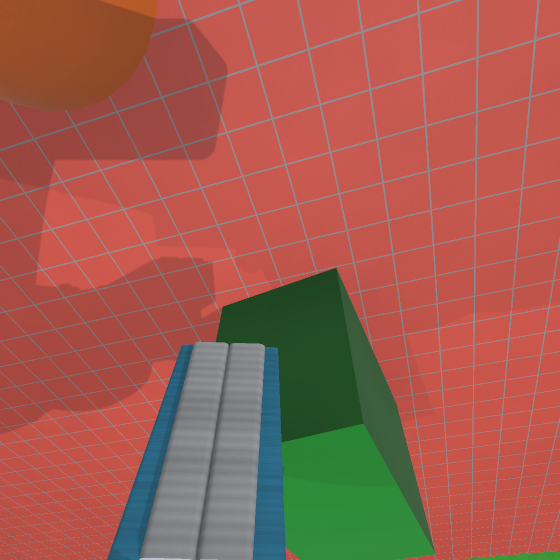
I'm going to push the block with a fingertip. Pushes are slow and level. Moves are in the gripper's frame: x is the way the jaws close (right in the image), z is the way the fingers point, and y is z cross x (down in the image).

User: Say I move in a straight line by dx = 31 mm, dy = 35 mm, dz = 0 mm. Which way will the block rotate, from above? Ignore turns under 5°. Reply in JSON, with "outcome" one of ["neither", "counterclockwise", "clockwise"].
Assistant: {"outcome": "clockwise"}
